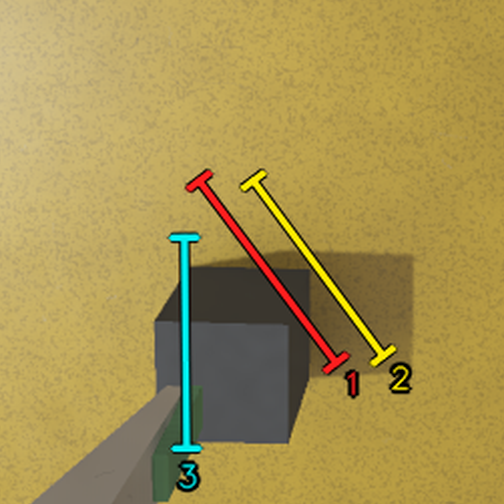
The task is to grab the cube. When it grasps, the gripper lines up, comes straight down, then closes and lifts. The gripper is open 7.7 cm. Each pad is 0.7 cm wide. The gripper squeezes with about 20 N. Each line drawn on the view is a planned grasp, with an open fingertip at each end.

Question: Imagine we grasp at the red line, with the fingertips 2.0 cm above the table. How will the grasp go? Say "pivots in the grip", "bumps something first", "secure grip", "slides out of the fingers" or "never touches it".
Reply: slides out of the fingers
